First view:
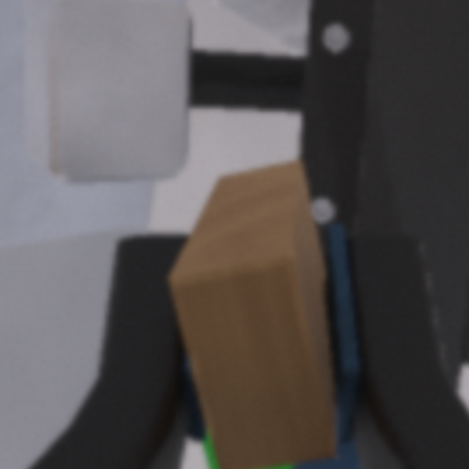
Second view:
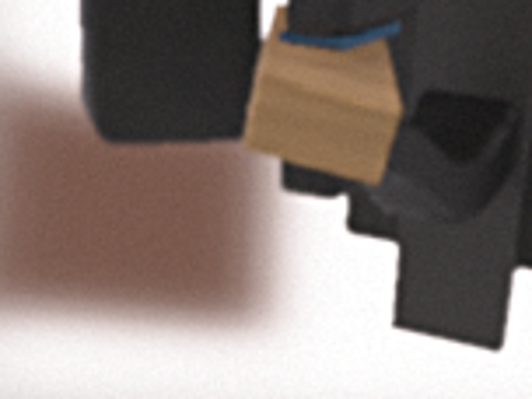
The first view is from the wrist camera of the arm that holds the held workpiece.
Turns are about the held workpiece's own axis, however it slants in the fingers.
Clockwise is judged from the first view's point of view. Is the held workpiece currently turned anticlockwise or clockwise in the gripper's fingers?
Anticlockwise
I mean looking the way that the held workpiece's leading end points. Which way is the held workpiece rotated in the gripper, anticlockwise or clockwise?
Anticlockwise
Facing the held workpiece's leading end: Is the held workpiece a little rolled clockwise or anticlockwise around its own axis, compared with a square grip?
Clockwise
